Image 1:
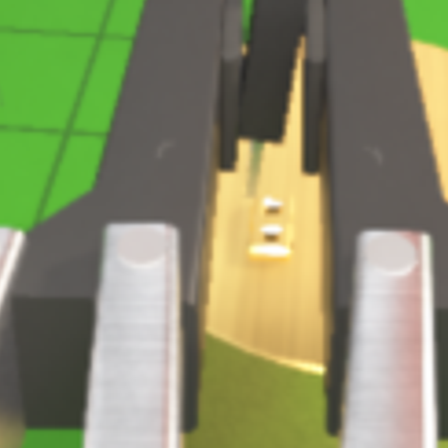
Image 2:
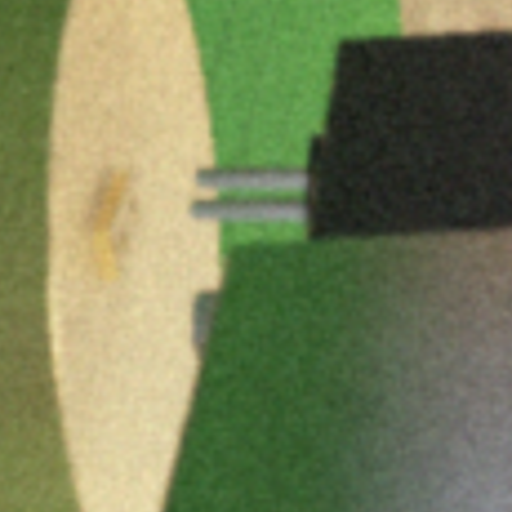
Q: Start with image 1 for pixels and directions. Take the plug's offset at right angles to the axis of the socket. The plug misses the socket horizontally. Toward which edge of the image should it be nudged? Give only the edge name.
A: right
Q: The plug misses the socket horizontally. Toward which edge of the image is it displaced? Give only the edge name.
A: left
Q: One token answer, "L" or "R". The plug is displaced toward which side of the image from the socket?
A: L
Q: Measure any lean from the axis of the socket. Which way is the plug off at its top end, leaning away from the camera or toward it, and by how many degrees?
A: Away from the camera, 3°
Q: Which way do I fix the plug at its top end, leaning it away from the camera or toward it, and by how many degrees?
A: Toward the camera, 3°
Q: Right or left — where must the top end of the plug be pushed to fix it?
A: It must be pushed to the left.
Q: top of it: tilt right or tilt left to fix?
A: left
